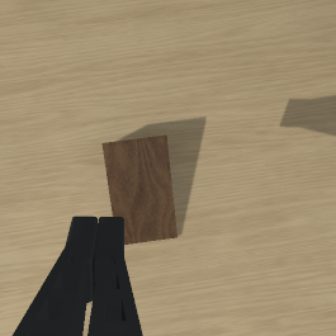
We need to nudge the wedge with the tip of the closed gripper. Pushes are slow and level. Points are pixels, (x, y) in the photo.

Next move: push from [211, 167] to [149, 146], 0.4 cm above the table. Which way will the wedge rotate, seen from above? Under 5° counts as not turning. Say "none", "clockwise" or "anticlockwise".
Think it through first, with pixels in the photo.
In the photo, it goes mostly left.
The center of mass is at [138, 177].
The push's line passes above the center of mass.
Pushing left, above the center of mass, turns it counterclockwise.
Answer: anticlockwise
